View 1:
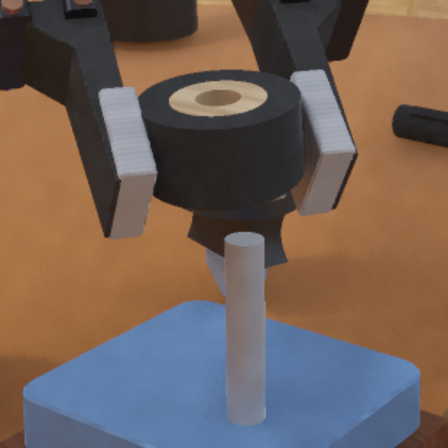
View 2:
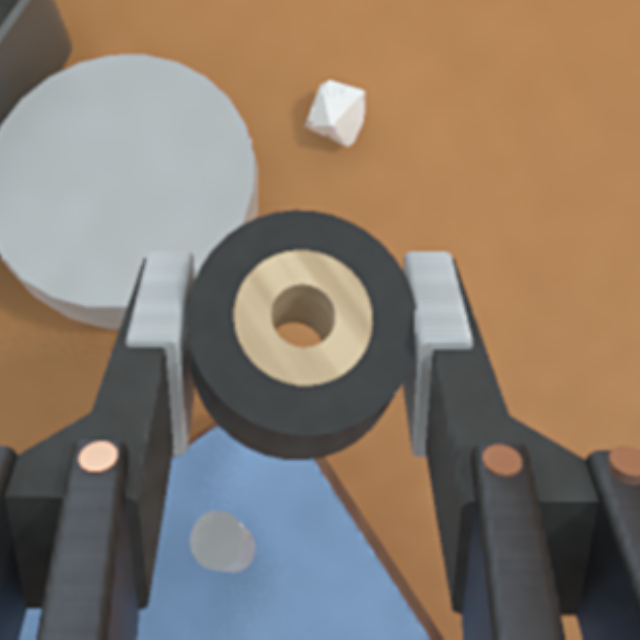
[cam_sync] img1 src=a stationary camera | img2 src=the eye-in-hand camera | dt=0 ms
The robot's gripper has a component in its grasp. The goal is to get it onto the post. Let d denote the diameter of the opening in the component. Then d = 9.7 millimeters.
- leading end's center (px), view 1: [223, 176]
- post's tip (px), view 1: [244, 238]
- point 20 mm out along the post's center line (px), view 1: [243, 157]
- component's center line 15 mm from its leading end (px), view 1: [218, 110]
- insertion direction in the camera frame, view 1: [0.01, 0.98, 0.19]
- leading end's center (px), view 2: [294, 351]
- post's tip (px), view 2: [217, 539]
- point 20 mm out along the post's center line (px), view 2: [207, 534]
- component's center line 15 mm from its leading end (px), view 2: [301, 321]
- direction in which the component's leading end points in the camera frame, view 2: [-0.05, 0.54, 0.84]
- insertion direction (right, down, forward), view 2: [0.03, 0.46, 0.89]
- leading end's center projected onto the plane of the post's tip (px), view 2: [295, 380]
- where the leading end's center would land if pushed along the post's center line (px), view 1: [224, 289]
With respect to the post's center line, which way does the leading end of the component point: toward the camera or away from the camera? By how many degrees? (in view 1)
away, 6.2°
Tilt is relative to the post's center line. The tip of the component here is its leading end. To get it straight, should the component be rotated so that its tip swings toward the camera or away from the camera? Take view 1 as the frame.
Toward the camera
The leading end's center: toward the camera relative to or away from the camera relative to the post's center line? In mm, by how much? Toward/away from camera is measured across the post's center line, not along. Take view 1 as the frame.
toward, 30.0 mm
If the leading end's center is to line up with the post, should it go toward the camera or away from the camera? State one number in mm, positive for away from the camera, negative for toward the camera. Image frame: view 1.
30.0
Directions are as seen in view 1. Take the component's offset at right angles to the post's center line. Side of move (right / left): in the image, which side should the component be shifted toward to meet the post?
Right
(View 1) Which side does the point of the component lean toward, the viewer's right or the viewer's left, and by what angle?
The viewer's right, 2.7°
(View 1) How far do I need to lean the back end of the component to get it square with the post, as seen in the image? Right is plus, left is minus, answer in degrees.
2.7°
